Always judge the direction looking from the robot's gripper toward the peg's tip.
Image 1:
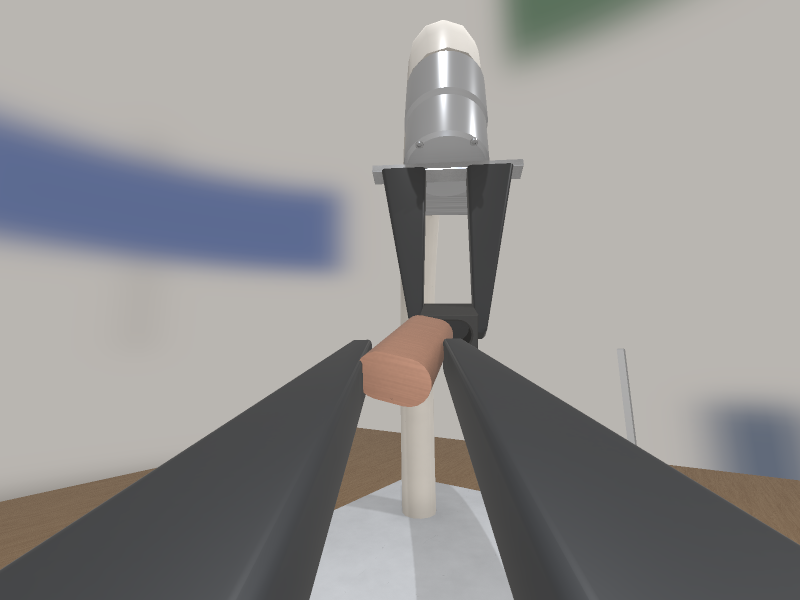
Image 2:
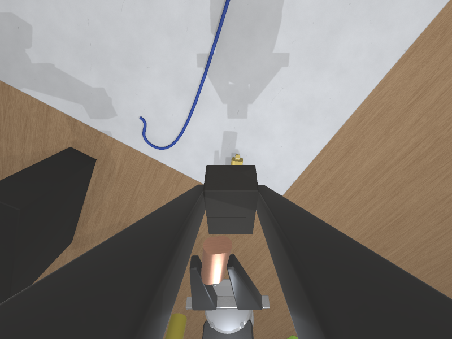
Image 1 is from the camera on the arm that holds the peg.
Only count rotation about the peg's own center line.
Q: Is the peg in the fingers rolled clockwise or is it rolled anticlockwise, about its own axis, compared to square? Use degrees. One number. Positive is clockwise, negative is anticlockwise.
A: 11

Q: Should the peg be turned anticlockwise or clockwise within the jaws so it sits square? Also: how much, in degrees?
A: anticlockwise, 11 degrees

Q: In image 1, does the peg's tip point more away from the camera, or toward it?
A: away
